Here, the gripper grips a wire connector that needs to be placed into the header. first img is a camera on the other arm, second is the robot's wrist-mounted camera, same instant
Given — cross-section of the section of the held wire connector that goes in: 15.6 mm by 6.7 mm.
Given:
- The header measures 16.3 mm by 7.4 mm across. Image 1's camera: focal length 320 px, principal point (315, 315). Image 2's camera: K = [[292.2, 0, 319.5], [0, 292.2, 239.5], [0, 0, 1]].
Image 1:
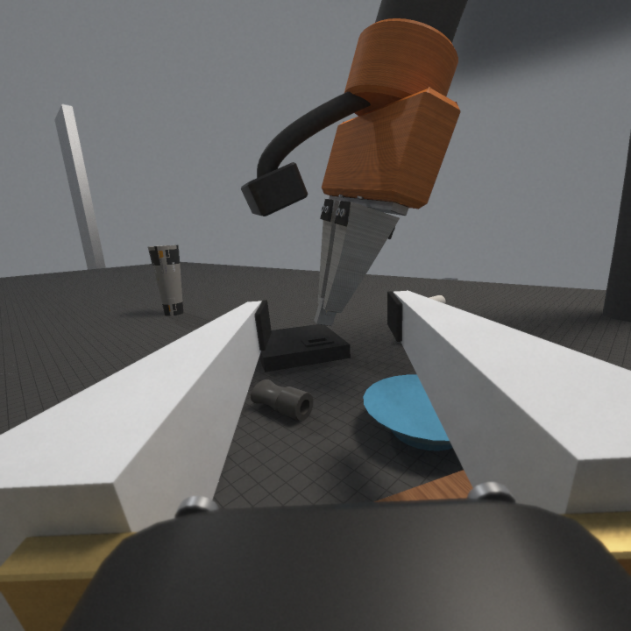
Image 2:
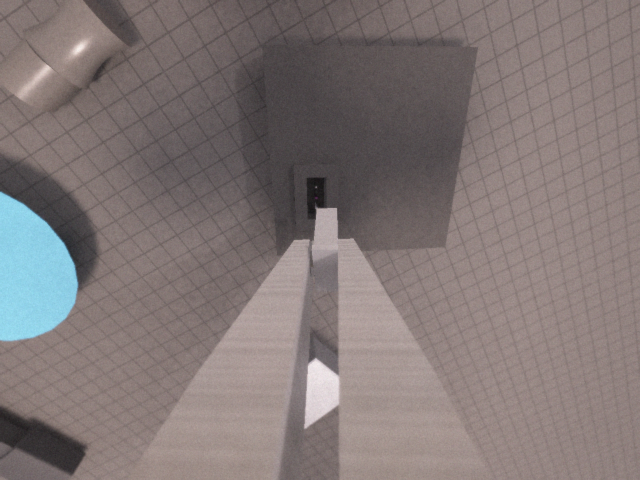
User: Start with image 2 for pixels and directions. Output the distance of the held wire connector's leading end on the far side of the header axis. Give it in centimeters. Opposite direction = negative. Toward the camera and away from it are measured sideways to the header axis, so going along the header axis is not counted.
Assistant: 0.7
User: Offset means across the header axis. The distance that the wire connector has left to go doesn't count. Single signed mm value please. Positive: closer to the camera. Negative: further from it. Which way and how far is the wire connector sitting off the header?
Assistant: -7
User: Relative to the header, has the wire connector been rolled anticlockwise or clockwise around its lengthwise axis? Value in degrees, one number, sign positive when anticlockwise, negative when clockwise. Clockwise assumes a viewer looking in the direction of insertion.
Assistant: 3
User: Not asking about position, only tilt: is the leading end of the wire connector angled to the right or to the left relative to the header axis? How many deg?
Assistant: 13° right
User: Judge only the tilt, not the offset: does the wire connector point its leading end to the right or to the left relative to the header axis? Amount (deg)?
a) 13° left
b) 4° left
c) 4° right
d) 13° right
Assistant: d
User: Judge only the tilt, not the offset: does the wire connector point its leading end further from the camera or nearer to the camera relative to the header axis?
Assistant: nearer
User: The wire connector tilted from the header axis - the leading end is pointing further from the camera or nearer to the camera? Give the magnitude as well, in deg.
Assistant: 14° nearer
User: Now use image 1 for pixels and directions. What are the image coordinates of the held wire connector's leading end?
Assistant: (323, 323)
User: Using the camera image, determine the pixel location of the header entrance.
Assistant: (317, 340)
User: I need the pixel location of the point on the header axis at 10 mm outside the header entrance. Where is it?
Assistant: (317, 329)
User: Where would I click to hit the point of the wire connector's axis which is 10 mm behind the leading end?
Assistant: (326, 313)
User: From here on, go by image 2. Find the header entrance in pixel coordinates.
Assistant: (316, 198)
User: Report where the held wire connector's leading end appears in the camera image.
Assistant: (327, 226)
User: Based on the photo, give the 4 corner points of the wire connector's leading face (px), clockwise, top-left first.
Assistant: (316, 208), (336, 207), (337, 243), (319, 243)
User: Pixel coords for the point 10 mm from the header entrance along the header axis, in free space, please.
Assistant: (319, 205)
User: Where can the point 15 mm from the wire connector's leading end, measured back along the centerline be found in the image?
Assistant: (326, 255)
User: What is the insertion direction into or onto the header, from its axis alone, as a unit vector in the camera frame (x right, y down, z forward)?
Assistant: [-0.09, -0.37, 0.92]
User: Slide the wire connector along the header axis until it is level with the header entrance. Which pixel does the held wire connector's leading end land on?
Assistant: (323, 215)
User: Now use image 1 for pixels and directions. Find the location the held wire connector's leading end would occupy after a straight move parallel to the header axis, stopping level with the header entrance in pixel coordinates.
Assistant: (323, 338)
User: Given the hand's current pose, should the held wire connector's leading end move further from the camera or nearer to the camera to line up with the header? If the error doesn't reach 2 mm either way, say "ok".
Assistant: nearer
